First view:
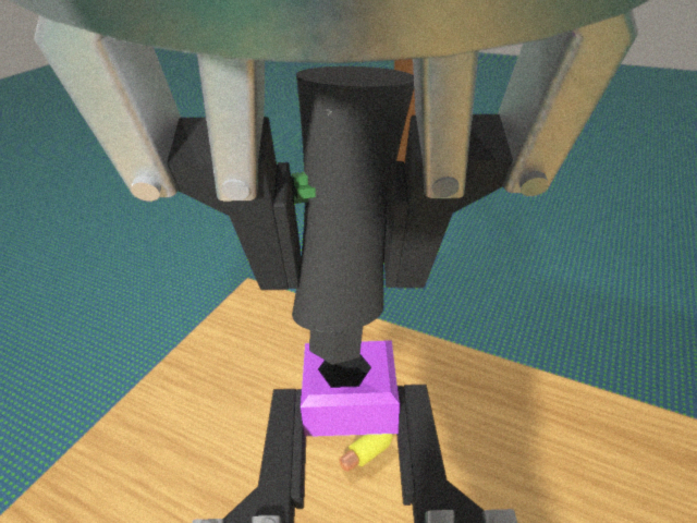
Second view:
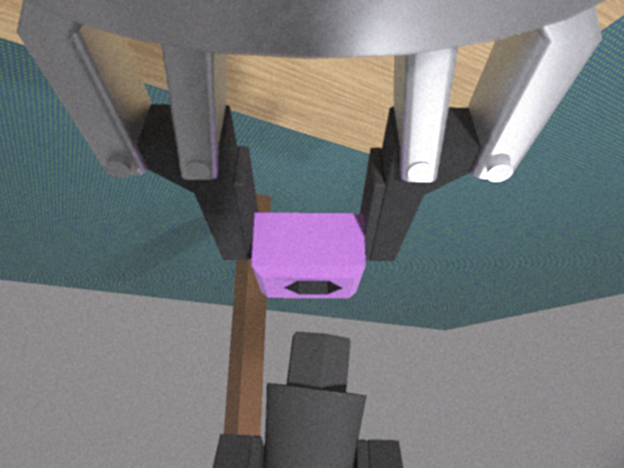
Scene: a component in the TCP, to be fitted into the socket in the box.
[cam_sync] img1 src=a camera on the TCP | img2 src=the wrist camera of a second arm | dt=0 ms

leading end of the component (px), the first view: [335, 345]
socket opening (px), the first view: [344, 368]
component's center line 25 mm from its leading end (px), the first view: [342, 267]
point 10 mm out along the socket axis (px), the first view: [343, 344]
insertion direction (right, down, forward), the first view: [0.03, 0.79, 0.61]
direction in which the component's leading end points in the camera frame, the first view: [-0.08, 0.84, 0.54]
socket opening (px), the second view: [313, 288]
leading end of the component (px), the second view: [321, 335]
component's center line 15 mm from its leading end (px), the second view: [313, 401]
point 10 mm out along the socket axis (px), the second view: [313, 326]
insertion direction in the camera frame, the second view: [0.01, -0.92, 0.39]
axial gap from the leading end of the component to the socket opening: 12.7 mm
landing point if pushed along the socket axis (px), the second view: [320, 285]
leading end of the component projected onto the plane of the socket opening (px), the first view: [338, 376]
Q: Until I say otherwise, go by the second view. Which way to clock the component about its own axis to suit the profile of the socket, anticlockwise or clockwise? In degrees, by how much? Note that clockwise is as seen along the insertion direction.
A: clockwise, 23 degrees
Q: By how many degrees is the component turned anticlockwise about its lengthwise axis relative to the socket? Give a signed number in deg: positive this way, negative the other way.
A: 23
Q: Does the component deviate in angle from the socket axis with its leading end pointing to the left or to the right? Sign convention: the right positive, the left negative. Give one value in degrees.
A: 6
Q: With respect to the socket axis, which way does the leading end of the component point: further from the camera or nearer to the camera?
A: nearer
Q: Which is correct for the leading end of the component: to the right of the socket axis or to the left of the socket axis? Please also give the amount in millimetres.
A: right, 1.9 mm
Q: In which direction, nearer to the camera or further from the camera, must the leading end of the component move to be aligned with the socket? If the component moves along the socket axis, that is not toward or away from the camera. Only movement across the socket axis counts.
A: further
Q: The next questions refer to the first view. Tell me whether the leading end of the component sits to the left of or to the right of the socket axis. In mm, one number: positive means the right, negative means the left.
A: -2.0
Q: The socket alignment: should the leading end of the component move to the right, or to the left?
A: right
